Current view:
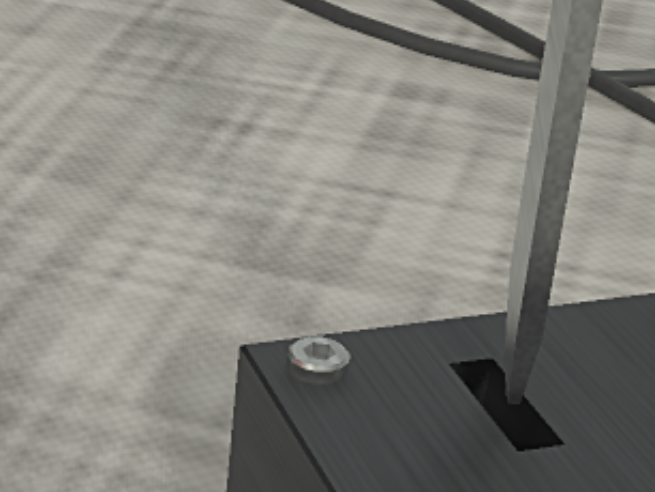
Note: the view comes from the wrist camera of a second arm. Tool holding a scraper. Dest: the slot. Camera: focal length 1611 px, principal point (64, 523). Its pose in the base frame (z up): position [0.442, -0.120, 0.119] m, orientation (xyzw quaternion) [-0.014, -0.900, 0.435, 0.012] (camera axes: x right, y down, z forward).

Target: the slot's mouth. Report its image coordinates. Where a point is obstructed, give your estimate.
(504, 402)

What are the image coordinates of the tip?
(511, 383)

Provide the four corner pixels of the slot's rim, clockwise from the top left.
(448, 363), (492, 357), (565, 444), (517, 451)

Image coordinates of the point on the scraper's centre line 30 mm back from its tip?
(568, 44)

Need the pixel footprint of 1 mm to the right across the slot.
11.8

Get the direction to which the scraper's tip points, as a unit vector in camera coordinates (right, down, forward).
[0.02, 0.80, 0.60]

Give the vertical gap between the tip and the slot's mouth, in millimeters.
2.3 mm

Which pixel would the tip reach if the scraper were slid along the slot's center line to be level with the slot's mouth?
(507, 405)

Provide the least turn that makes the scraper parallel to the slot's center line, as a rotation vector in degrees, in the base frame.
[-1, -2, 0]

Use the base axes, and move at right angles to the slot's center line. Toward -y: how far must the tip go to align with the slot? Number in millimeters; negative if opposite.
0.5

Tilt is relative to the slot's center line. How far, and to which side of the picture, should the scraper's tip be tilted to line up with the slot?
2° to the left

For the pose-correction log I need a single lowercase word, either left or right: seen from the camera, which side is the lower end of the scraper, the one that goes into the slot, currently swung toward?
right

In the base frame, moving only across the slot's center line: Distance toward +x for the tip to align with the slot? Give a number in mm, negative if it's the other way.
0.1

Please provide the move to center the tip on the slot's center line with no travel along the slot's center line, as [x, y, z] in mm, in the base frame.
[0.1, -0.5, 0.0]

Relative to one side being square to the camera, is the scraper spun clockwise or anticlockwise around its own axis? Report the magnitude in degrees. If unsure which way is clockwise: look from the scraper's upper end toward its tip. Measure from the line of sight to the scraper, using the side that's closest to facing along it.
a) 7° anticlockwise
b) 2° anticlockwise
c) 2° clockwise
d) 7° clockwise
a

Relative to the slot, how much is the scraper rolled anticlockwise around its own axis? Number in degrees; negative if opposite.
-24
